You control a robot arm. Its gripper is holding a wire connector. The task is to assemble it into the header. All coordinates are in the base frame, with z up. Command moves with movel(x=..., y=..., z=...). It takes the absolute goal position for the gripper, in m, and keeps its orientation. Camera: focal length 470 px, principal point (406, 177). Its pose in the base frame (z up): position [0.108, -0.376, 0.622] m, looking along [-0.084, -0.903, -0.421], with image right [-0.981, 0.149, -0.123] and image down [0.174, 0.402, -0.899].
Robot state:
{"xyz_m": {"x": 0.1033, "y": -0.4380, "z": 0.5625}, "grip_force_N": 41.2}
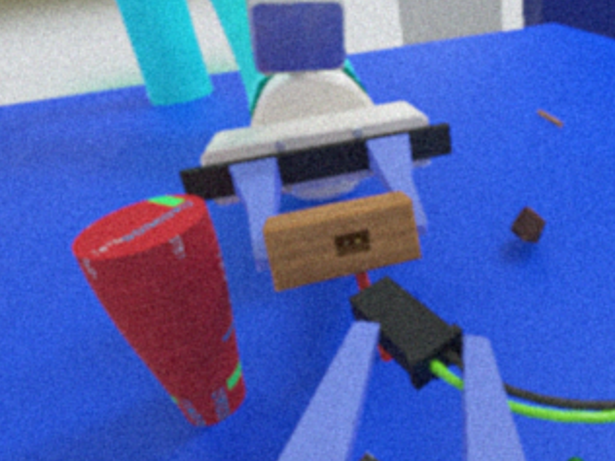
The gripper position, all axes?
{"x": 0.1033, "y": -0.4380, "z": 0.5625}
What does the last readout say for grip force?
41.2 N
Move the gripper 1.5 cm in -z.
movel(x=0.1033, y=-0.4380, z=0.5475)
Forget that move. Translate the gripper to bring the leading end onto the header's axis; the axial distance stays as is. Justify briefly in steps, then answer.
Now at {"x": 0.1033, "y": -0.4380, "z": 0.5625}
Move by {"x": -0.0001, "y": -0.0006, "z": 0.0021}
x: 0.1033 - 0.0001 = 0.1032
y: -0.4380 - 0.0006 = -0.4386
z: 0.5625 + 0.0021 = 0.5646
Answer: movel(x=0.1032, y=-0.4386, z=0.5646)
